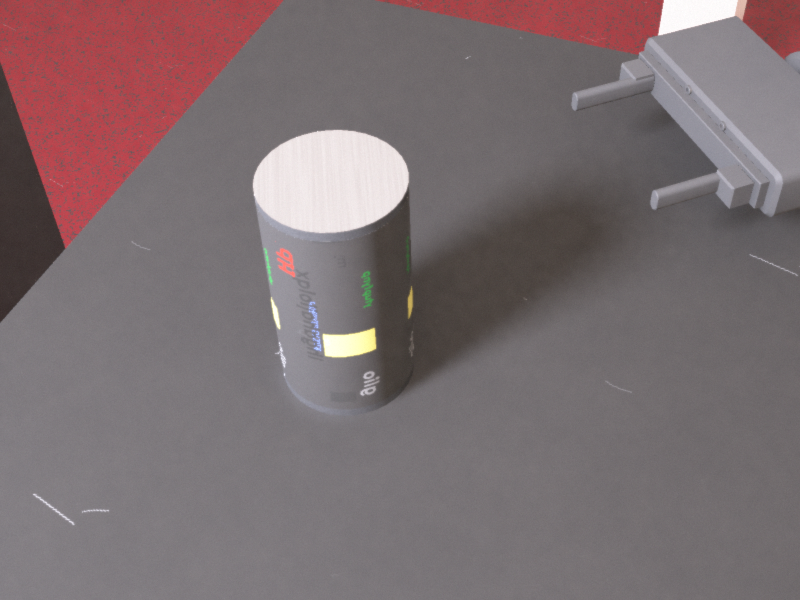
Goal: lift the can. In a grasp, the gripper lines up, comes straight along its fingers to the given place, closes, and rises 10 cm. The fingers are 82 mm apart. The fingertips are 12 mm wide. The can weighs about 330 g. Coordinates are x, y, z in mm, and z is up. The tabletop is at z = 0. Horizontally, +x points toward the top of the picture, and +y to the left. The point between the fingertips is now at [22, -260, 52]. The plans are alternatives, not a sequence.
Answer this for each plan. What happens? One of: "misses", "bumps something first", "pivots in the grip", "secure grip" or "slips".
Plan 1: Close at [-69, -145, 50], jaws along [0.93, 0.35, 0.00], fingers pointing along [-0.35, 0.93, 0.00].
slips
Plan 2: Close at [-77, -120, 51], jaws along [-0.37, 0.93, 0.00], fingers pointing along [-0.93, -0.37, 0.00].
secure grip
